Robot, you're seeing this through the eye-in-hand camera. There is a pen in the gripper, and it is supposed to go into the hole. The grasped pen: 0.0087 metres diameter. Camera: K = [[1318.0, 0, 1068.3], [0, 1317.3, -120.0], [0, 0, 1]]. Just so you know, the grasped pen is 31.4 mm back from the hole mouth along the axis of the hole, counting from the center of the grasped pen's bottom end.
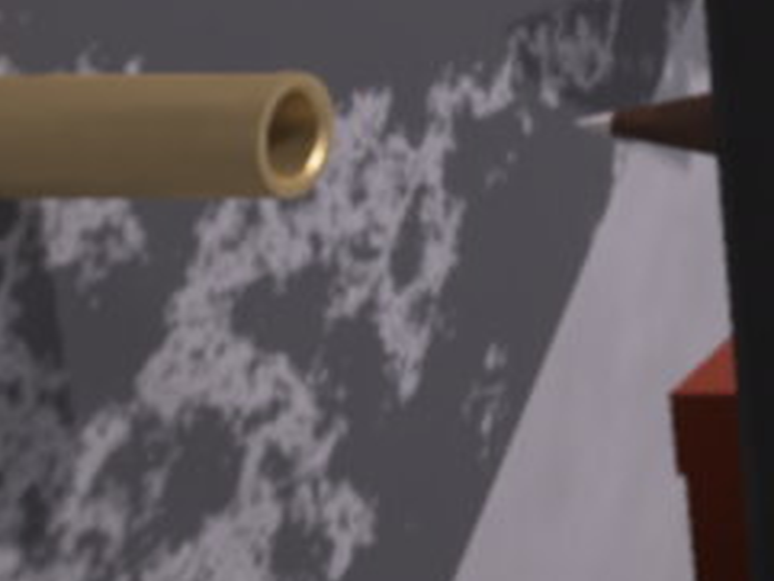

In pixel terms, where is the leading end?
(576, 124)
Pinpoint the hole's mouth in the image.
(298, 134)
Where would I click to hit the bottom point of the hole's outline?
(293, 179)
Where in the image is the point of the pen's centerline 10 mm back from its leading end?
(669, 123)
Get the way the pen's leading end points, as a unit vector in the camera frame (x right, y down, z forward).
[-1.00, 0.01, -0.02]
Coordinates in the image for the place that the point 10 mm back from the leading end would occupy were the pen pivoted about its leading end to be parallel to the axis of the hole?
(667, 124)
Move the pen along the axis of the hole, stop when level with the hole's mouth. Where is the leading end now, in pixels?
(294, 126)
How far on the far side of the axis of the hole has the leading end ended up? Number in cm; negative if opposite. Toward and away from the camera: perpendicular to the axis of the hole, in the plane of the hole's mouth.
-0.08
